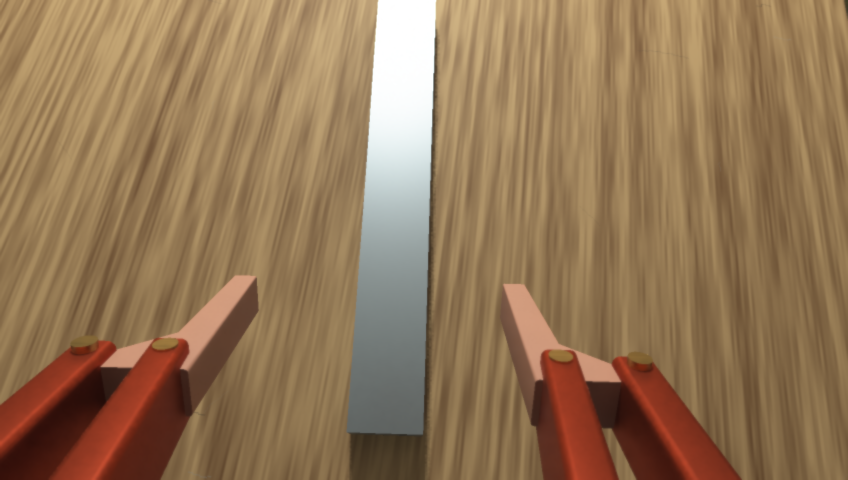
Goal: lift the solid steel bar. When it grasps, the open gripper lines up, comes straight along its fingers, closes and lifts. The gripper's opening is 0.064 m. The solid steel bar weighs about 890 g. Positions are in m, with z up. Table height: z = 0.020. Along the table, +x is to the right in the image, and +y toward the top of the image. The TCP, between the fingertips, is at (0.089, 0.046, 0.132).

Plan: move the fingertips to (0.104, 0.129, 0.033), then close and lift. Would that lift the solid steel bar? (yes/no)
yes

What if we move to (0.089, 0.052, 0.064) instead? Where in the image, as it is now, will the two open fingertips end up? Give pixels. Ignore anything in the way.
(304, 328) and (473, 333)

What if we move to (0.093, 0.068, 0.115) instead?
(292, 238) and (501, 245)

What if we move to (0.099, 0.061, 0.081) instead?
(325, 291) and (504, 297)
